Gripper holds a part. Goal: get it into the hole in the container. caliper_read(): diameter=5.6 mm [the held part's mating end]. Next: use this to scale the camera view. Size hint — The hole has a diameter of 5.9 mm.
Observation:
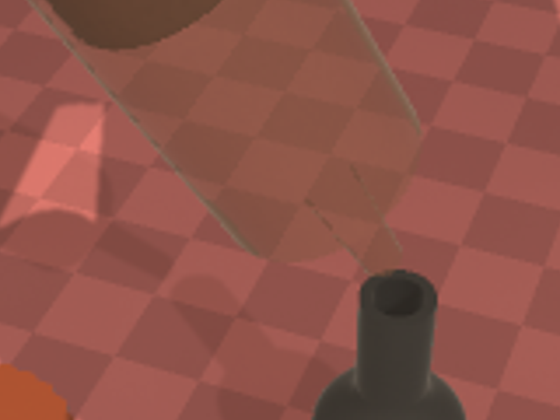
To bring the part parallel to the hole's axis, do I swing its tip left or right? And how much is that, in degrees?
Left, 24°
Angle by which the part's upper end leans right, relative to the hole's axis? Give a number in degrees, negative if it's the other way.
-24
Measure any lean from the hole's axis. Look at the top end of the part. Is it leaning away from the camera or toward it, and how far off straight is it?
Toward the camera, 12 degrees
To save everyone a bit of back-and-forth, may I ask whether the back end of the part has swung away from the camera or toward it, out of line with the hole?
Toward
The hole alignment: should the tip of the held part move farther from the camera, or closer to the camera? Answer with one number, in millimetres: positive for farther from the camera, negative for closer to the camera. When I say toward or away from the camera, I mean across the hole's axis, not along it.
0.4
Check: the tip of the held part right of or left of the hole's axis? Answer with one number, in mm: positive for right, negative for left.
-1.8
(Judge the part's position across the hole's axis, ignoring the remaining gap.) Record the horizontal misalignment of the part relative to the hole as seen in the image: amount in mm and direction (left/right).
1.8 mm left
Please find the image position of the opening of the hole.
[398, 297]
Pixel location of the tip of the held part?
[383, 259]
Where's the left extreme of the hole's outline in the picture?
[370, 295]
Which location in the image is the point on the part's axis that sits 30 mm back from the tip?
[248, 70]
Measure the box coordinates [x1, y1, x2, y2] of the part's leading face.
[363, 241, 402, 277]
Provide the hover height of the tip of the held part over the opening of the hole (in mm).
5.9 mm
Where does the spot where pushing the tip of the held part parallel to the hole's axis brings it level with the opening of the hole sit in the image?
[381, 299]
